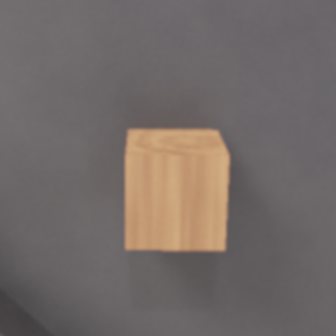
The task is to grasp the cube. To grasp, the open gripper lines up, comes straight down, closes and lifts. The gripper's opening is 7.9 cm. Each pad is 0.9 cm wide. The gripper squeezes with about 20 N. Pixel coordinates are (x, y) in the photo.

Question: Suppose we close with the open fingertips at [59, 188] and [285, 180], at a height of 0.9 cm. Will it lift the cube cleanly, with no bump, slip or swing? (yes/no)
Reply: yes
